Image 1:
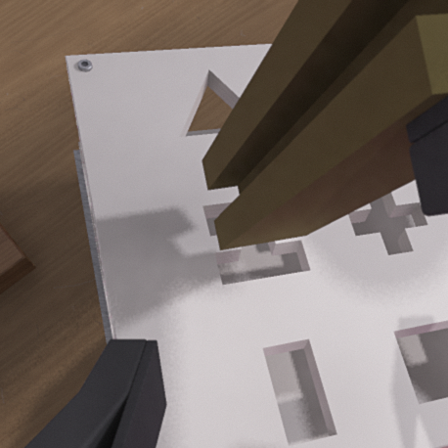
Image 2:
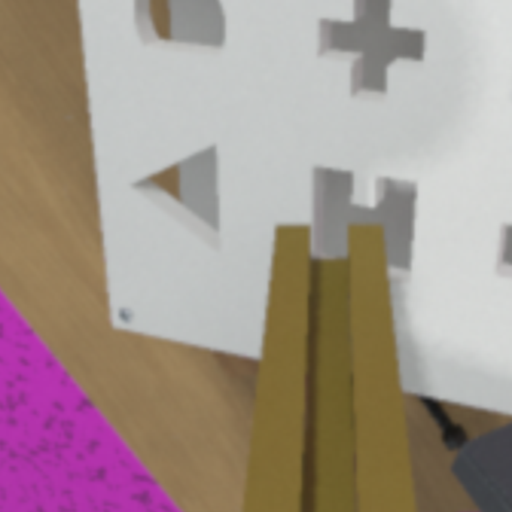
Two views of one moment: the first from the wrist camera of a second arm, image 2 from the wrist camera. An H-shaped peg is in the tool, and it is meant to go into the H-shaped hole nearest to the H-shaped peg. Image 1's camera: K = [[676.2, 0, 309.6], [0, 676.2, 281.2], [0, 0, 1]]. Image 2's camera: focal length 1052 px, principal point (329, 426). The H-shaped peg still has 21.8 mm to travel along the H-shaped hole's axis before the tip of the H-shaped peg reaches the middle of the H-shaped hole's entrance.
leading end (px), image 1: (254, 198)
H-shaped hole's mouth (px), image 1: (256, 238)
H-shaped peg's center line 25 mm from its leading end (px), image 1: (279, 176)
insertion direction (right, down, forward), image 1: [-0.20, 0.44, 0.88]
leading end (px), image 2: (329, 273)
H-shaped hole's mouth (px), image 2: (362, 225)
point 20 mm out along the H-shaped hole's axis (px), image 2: (333, 256)
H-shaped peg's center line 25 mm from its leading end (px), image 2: (329, 321)
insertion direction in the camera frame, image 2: [0.36, -0.51, 0.78]
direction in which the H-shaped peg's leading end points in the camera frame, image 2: [0.00, -0.54, 0.84]
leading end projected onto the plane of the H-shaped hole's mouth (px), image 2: (360, 238)
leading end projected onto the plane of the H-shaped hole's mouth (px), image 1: (245, 238)

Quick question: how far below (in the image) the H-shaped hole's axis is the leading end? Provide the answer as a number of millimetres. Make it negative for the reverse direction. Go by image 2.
+3.4

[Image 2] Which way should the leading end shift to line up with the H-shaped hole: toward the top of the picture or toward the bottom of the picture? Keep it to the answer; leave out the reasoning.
up

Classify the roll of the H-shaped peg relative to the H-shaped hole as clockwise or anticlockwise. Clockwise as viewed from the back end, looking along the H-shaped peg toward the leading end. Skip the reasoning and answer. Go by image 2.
anticlockwise

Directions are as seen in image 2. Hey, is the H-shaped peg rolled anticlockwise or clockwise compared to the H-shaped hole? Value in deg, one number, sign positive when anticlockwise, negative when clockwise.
+2

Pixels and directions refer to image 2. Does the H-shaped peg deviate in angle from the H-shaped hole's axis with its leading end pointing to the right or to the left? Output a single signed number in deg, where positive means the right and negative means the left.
-21

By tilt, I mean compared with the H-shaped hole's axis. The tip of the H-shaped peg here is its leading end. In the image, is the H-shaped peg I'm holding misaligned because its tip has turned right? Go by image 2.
No

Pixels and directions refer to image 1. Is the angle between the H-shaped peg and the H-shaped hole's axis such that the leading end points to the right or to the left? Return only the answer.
left

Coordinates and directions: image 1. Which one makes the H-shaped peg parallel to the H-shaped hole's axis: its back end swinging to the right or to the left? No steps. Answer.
left
